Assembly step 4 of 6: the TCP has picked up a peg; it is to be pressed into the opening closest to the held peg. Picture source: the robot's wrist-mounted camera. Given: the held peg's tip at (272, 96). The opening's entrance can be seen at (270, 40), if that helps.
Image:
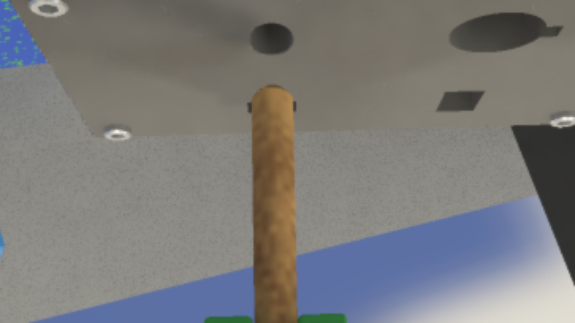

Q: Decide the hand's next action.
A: It's lined up and straight, so slide it straight in.
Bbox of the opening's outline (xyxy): [249, 23, 292, 55]
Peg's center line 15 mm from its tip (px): (273, 198)
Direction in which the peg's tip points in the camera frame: [-0.01, -0.99, 0.17]
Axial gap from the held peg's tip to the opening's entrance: 8.5 mm
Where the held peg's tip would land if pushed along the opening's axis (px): (270, 40)
